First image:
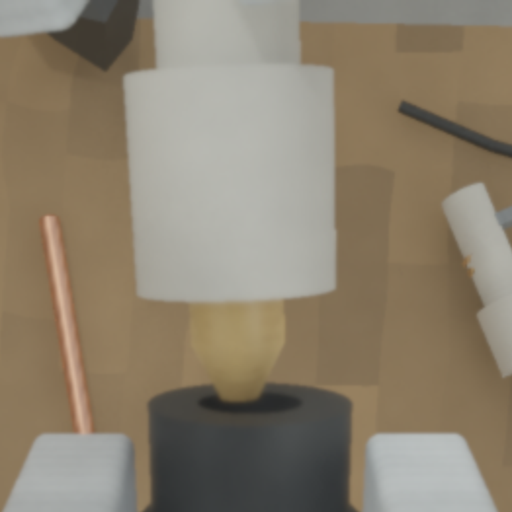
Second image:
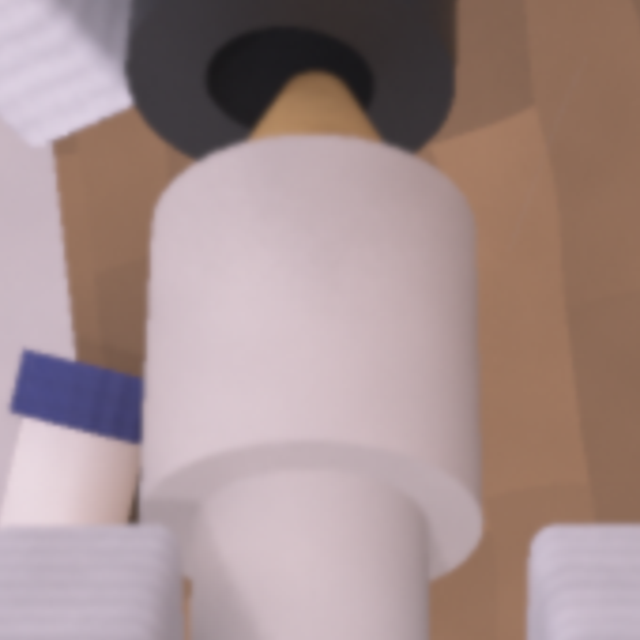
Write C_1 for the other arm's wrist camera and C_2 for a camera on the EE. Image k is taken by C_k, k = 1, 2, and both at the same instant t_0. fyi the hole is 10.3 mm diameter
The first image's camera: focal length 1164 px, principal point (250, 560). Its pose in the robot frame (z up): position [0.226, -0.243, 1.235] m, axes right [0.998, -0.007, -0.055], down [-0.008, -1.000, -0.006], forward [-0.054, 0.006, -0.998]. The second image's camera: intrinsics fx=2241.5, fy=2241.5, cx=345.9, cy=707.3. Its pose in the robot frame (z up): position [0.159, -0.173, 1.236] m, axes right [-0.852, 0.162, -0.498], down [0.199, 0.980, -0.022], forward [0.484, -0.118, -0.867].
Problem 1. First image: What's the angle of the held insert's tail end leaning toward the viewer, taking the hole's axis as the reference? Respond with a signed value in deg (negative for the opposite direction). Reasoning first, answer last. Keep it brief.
If it were straight, the held insert would be seen about 78° from end-on
It's seen about 79° from end-on
Its tail end leans 79 - 78 = 1° away from the viewer, so its tip points toward the viewer
=> -1
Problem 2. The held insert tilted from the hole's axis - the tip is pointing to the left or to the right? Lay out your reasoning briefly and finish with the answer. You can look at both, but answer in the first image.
Tip at (239, 397)
30 mm back along its center line: (228, 68)
If it were straight, that would be at (238, 67)
The difference has a component of 10.5 px to the left
At about 11.13 px/mm, that's 10.5 / 11.13 = 0.9 mm
Its tail end leans asin(0.9 / 30) = 2° that way, so its tip points to the right
=> right
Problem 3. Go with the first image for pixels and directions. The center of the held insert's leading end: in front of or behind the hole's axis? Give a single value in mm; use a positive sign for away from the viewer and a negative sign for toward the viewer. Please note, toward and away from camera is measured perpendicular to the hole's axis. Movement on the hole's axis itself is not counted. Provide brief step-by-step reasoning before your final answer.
The first image: tip at (239, 397), hole at (250, 402)
The second image: tip at (316, 93), hole at (290, 84)
Let g be the gap along the axis, d the offset away from the first image's camera, and s the offset to the right in the first image
s ≈ -1.0 mm
In the first image it looks 0.5 mm out along the axis: 0.98 g + 0.21 d = 0.5
In the second image it looks 1.6 mm across the axis (right is positive): 0.62 d - 0.78 s = 1.6
Solving: g = 0.2 mm, d = 1.3 mm
=> 1.3
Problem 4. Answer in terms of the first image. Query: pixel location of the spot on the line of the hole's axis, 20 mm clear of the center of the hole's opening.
(250, 187)
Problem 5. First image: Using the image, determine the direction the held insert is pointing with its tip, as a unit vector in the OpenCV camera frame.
[0.03, 0.95, 0.32]
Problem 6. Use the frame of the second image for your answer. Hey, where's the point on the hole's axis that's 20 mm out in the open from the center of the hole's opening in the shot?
(271, 369)
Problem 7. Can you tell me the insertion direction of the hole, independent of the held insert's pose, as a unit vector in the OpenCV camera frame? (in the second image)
[0.04, -0.92, 0.40]
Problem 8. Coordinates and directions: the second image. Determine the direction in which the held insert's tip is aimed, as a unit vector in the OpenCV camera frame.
[0.00, -0.92, 0.40]
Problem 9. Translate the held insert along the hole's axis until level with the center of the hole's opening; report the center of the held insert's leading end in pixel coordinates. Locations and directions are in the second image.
(316, 90)
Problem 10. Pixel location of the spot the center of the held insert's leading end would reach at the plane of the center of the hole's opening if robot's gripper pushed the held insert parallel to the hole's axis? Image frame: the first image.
(239, 399)
